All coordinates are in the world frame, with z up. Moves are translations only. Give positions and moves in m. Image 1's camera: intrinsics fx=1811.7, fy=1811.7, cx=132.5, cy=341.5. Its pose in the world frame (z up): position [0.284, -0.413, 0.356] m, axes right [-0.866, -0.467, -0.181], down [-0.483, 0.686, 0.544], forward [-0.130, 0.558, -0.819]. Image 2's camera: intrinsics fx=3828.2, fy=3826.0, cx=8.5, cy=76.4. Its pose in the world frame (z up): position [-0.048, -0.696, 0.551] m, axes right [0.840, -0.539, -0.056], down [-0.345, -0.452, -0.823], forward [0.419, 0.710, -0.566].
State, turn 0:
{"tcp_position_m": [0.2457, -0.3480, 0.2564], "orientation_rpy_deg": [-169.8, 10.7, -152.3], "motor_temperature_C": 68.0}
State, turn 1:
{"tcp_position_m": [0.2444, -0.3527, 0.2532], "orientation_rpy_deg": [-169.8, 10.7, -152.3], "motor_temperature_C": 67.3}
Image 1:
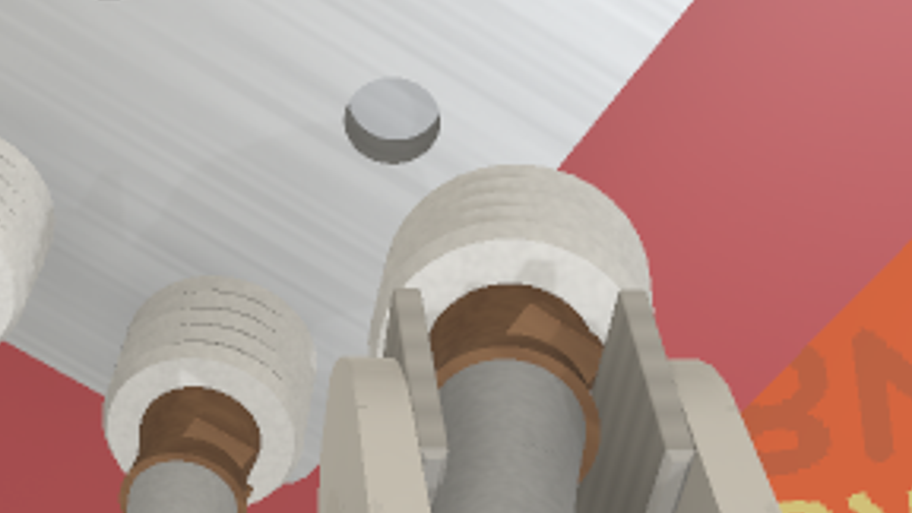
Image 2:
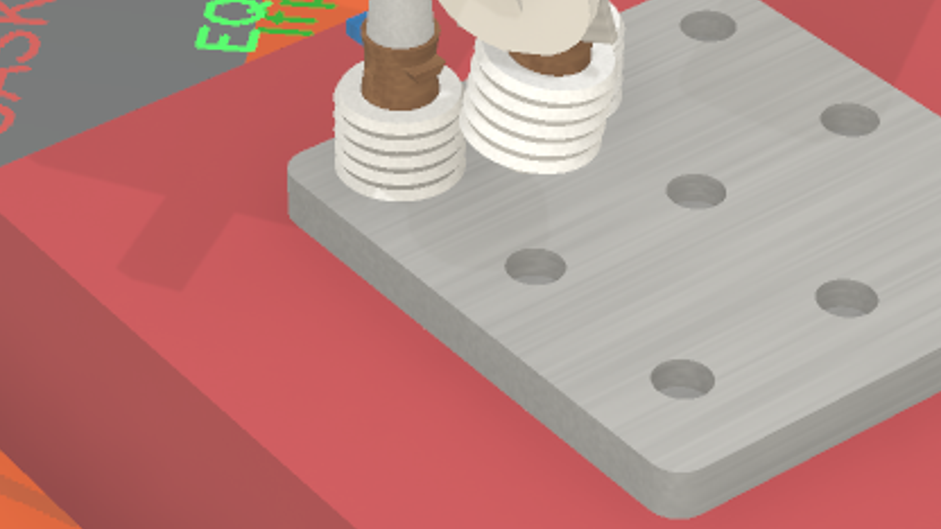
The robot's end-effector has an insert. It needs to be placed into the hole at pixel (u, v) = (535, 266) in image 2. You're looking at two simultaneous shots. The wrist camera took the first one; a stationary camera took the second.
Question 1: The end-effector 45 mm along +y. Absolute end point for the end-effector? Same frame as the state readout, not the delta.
[0.2444, -0.3077, 0.2532]
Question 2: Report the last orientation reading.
[-169.8, 10.7, -152.3]
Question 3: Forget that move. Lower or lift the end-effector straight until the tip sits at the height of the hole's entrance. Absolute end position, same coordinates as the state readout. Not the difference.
[0.2444, -0.3527, 0.2245]
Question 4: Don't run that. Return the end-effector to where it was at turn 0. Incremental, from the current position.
[0.0013, 0.0047, 0.0032]
